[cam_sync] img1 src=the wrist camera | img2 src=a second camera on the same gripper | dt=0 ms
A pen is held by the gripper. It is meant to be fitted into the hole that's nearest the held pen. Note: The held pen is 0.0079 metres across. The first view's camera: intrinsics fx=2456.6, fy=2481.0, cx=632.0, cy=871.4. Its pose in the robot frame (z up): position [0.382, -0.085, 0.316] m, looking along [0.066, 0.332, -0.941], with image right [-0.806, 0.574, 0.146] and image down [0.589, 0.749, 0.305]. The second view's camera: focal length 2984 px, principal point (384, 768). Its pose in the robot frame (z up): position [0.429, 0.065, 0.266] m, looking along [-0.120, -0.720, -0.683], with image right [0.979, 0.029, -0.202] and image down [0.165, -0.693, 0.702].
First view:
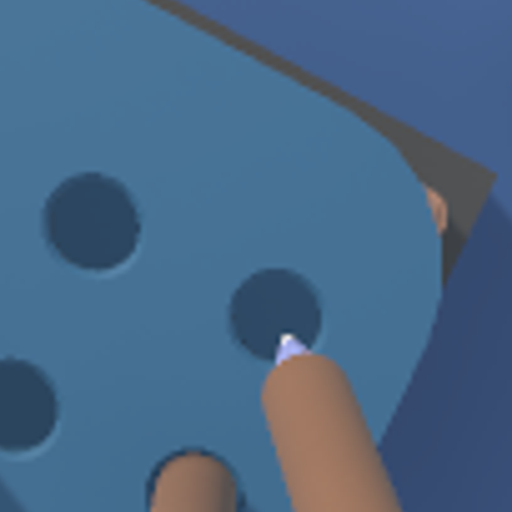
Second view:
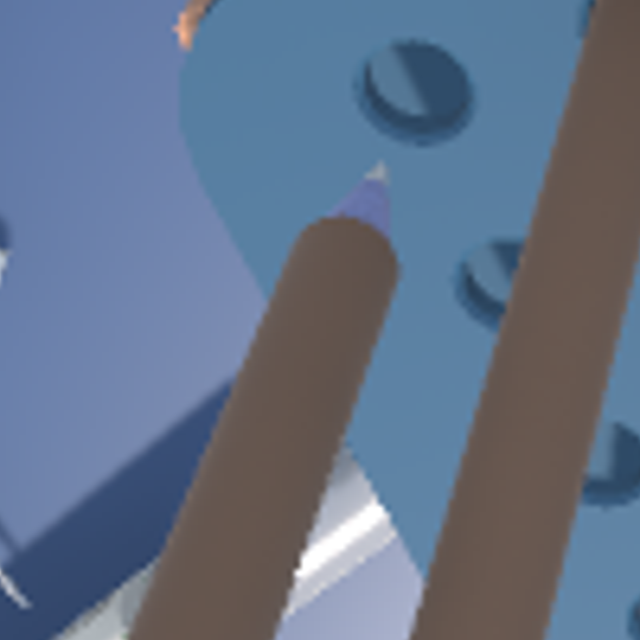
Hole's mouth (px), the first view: (278, 320)
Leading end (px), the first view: (286, 338)
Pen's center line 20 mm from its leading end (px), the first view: (310, 406)
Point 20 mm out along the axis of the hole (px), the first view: (280, 342)
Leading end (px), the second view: (381, 169)
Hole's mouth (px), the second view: (415, 92)
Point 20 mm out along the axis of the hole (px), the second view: (361, 241)
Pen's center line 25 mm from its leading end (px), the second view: (326, 313)
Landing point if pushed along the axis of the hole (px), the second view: (412, 82)
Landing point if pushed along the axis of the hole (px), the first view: (285, 326)
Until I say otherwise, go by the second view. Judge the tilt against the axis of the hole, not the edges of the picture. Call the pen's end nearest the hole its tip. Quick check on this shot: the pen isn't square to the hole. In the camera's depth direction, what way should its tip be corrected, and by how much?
Toward the camera, 12°
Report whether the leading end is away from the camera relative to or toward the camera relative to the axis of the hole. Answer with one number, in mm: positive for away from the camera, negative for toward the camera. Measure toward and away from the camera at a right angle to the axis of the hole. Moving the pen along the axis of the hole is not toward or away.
-1
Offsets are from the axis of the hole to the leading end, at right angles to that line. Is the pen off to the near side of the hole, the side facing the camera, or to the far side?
near
